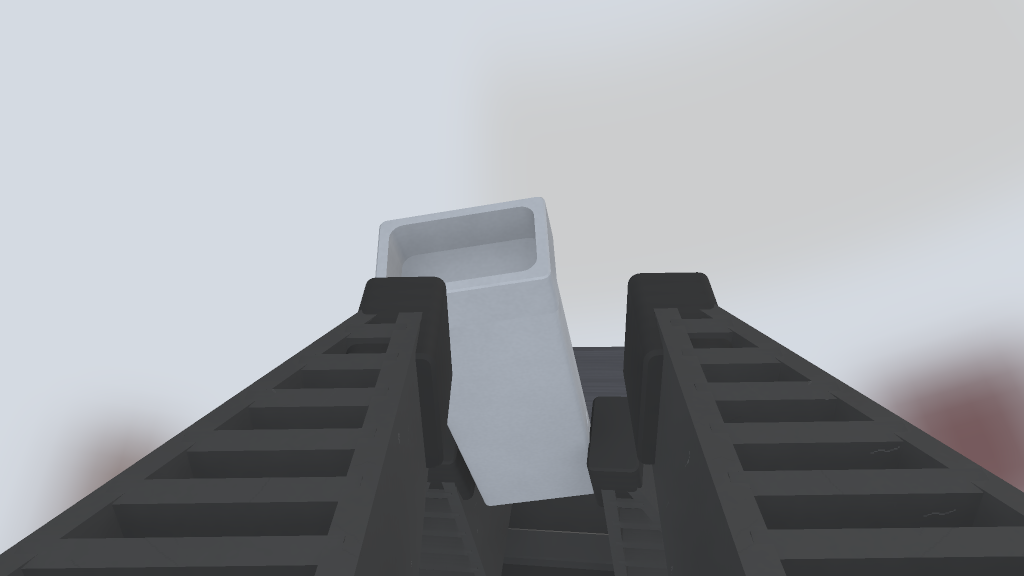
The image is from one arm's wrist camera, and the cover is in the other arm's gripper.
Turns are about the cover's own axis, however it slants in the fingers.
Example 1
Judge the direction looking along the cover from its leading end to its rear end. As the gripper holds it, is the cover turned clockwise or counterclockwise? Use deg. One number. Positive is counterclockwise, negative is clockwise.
+10
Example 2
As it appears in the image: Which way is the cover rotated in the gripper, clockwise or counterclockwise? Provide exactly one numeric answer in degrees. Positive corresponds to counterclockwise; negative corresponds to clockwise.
+10
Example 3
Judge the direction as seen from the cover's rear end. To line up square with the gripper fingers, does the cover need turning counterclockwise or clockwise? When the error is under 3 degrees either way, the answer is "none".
counterclockwise
